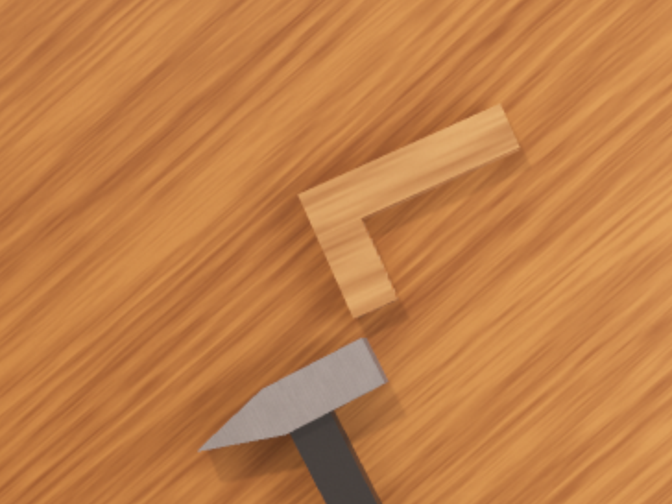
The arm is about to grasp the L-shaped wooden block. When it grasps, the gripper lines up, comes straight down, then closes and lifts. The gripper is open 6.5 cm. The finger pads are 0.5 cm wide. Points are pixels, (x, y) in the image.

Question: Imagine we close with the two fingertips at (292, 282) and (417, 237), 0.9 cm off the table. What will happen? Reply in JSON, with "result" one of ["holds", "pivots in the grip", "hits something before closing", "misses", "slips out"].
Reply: {"result": "holds"}
